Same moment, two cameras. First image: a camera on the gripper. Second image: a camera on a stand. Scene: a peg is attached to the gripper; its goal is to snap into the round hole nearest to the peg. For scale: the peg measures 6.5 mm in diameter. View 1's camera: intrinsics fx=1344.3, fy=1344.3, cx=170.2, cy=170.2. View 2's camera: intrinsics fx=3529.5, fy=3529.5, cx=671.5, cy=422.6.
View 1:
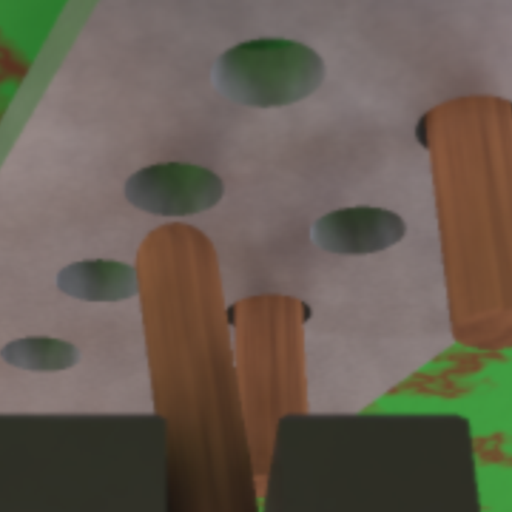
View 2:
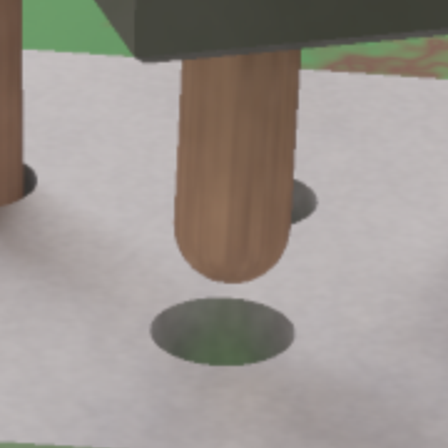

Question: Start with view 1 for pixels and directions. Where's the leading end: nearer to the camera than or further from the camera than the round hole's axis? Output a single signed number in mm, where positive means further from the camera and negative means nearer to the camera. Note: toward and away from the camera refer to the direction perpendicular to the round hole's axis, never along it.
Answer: 0.2
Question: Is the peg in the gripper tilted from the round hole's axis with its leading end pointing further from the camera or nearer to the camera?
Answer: nearer
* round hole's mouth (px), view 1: (174,190)
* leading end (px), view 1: (171,227)
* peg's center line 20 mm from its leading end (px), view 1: (207,471)
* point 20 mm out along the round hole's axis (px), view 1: (174,421)
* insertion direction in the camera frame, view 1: [0.00, -0.84, 0.54]
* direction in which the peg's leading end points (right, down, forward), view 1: [-0.13, -0.87, 0.47]
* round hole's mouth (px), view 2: (222,331)
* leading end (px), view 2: (229,279)
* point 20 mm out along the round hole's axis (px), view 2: (230,6)
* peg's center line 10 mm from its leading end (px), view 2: (238,109)
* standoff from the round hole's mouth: 3.4 mm
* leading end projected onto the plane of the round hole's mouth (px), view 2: (227,332)
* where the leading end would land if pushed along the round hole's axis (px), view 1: (171,191)
